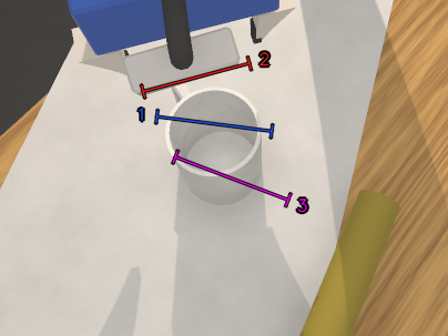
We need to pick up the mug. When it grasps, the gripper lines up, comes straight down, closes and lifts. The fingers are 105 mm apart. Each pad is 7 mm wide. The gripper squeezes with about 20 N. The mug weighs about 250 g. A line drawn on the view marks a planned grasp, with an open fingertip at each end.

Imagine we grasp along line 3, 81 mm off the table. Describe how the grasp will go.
A finger hits the mug on the way in.
